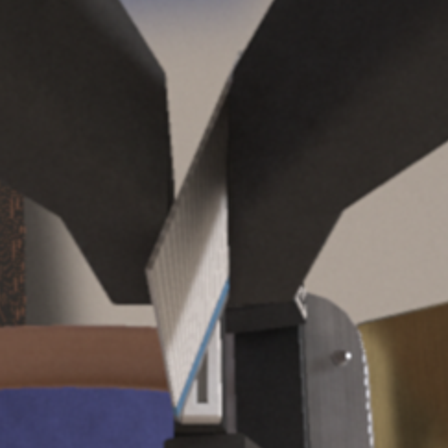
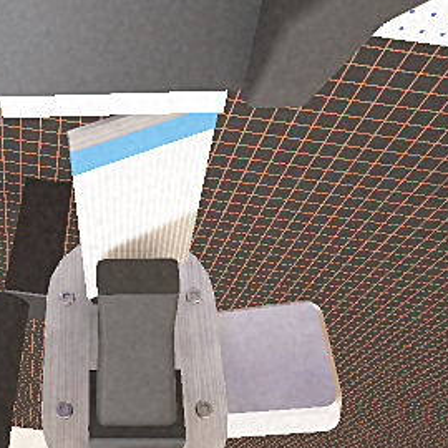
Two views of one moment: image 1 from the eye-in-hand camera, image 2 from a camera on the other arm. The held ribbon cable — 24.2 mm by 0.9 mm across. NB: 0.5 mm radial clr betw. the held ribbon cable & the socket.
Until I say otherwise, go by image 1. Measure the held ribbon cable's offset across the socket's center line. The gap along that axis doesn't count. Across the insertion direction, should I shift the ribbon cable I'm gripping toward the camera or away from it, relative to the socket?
I should shift it away from the camera.
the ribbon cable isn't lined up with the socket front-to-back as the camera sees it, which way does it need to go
back, away from the camera
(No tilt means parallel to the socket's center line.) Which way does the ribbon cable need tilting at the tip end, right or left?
Left
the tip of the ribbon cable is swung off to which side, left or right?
right
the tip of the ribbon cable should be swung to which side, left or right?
left
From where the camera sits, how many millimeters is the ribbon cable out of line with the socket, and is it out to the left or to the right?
1 mm, to the right
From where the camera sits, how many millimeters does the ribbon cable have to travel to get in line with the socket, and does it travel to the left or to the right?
1 mm, to the left
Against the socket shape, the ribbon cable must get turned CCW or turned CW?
CCW
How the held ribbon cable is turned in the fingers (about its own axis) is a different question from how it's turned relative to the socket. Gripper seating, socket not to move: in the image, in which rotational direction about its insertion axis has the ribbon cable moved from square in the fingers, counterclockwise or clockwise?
Clockwise
